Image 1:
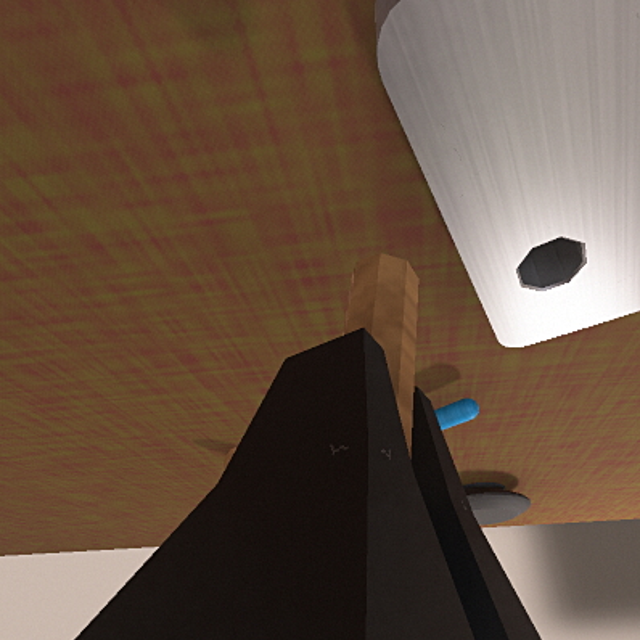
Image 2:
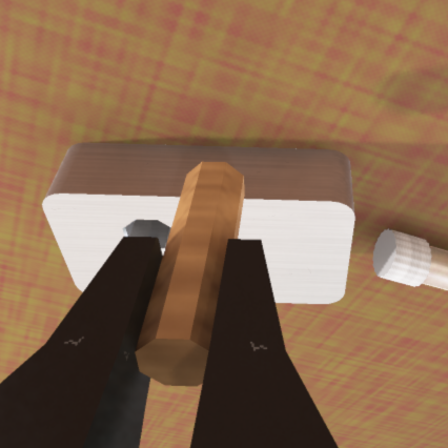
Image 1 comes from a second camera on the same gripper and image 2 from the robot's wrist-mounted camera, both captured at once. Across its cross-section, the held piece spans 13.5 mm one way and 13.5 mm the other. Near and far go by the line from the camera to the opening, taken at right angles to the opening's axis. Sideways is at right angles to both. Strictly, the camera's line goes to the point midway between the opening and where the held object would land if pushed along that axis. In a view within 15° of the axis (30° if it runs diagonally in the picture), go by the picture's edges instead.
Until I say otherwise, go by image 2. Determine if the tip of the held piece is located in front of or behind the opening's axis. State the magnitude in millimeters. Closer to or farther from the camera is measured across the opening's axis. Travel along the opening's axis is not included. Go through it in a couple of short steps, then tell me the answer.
Image 2: tip at [216, 183], opening at [150, 236]
Image 1: tip at [384, 279], opening at [551, 266]
Let g be the gap along the axis, d the offset away from image 2's camera, and s the offset to the right in image 2
s ≈ 13.5 mm
In image 2 it looks -14.5 mm out along the axis: 0.83 g + 0.55 d - 0.03 s = -14.5
In image 1 it looks -30.4 mm across the axis (right is positive): 0.94 d + 0.35 s = -30.4
Solving: g = 7.8 mm, d = -37.4 mm
Final answer: 37.4 mm in front
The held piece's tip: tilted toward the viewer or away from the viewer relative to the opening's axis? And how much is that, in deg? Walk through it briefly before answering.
If it were straight, the held piece would be seen about 50° from end-on
It's seen about 43° from end-on
Its tail end leans 50 - 43 = 7° toward the viewer, so its tip points away from the viewer
Final answer: 7° away
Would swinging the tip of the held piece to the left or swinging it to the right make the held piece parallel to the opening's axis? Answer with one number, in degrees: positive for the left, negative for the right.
+2
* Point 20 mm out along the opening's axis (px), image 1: [576, 331]
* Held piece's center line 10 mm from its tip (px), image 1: [380, 316]
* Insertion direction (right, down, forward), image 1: [-0.04, -0.84, 0.54]
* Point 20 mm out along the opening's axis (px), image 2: [133, 301]
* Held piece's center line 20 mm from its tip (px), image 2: [201, 250]
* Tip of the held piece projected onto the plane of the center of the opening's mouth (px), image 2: [220, 159]
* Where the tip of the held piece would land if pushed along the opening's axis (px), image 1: [383, 255]
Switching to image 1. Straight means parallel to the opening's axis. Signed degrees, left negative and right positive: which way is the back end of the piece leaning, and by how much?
-7°
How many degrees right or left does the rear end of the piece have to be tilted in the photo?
7° right.
